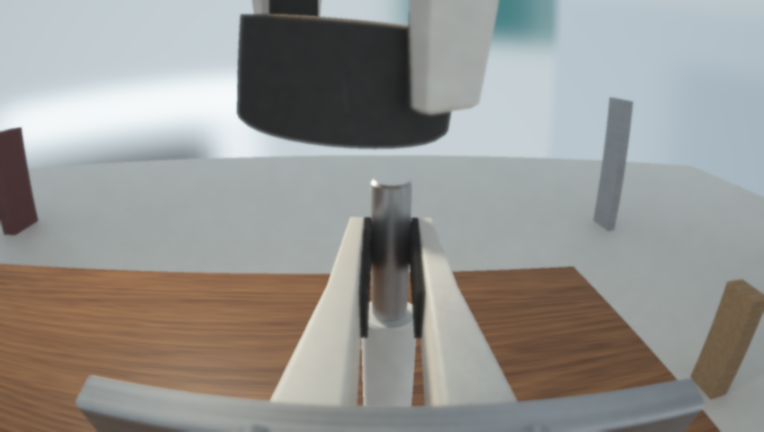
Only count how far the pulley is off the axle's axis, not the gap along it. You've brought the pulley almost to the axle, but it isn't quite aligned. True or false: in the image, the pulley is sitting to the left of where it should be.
True
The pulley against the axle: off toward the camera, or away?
toward the camera
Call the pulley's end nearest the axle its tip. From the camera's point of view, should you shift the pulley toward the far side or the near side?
The far side
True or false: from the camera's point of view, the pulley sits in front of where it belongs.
True
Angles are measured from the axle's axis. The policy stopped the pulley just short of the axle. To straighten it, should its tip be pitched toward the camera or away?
Its tip should be pitched toward the camera.
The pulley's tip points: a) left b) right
a
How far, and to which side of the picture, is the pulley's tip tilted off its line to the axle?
6° to the left
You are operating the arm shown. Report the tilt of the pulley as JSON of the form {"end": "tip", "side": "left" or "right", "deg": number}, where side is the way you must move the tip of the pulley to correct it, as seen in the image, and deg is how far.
{"end": "tip", "side": "right", "deg": 6}
